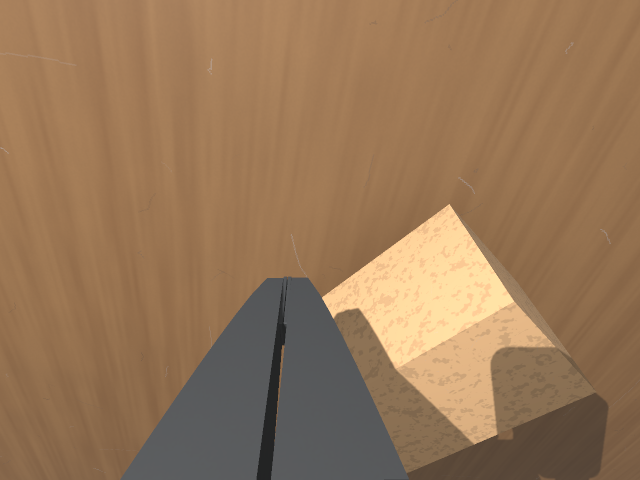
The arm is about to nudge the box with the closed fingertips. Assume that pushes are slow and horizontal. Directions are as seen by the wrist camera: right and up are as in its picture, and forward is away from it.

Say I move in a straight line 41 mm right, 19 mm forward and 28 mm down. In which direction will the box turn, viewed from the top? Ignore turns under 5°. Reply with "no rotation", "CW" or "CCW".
no rotation

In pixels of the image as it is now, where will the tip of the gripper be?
(405, 358)

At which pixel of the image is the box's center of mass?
(422, 343)

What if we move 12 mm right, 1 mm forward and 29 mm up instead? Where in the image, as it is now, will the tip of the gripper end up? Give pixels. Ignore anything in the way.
(326, 194)

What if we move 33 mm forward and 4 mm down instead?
(295, 286)

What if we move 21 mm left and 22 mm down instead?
(222, 359)

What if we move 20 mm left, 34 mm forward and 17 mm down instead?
(247, 318)

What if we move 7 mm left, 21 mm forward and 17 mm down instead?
(274, 326)

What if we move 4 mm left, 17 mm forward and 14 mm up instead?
(280, 240)

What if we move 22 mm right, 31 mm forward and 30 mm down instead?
(352, 353)
